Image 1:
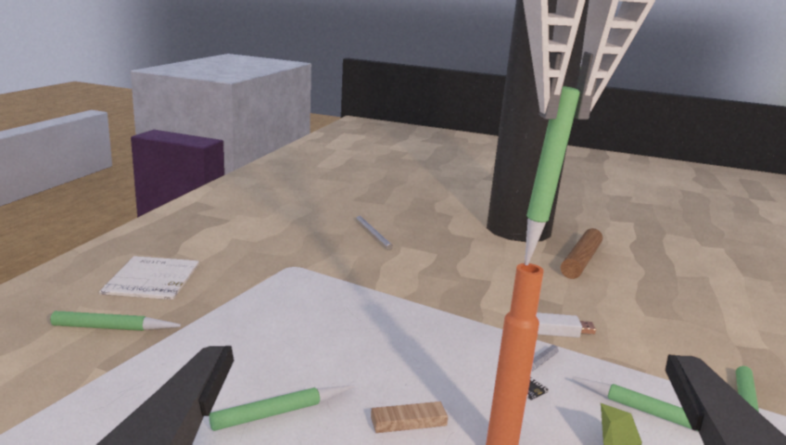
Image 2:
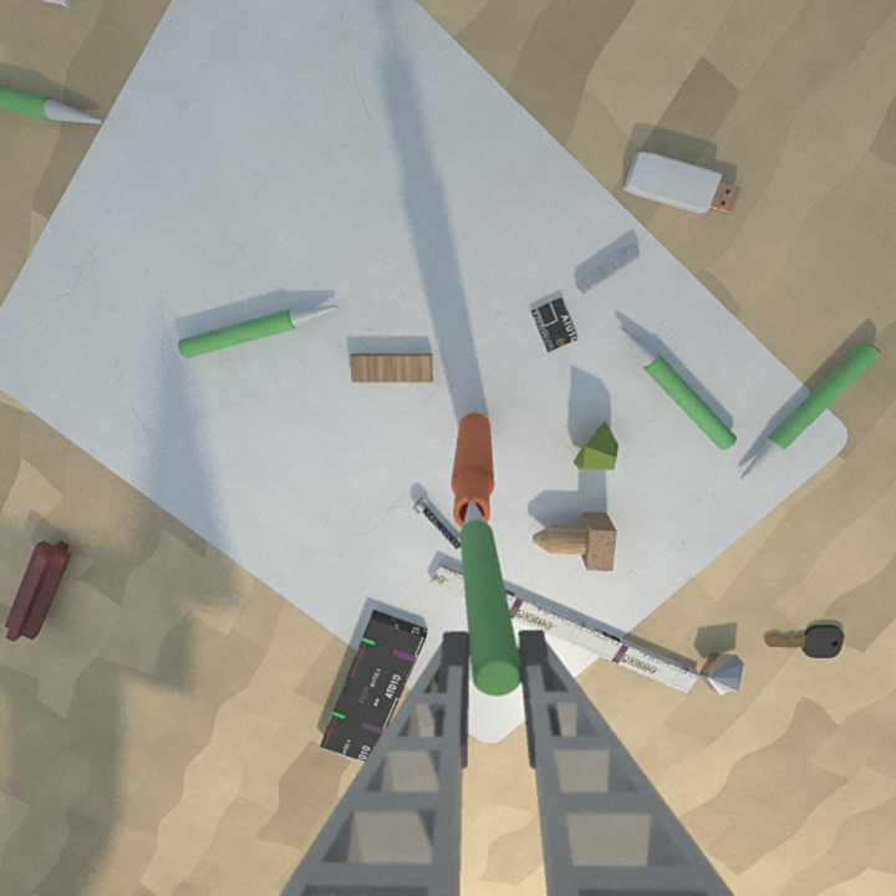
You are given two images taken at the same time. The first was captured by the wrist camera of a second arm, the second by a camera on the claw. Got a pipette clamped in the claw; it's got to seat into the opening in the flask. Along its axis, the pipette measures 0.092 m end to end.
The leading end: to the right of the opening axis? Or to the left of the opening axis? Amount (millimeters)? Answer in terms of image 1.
left, 2 mm
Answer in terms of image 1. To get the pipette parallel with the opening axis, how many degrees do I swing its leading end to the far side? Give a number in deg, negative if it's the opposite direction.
+1
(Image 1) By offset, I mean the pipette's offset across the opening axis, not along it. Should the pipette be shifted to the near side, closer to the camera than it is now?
Yes
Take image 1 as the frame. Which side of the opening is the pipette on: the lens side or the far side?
the far side
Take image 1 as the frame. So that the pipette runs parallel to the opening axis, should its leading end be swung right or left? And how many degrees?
right, 4 deg
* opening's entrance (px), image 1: [530, 268]
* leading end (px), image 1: [526, 264]
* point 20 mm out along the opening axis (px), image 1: [535, 232]
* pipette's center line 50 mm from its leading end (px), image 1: [548, 172]
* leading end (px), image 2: [471, 502]
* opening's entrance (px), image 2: [471, 513]
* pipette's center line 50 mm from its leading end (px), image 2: [482, 573]
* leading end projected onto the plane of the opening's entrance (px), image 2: [471, 501]
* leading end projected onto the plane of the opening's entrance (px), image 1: [526, 264]
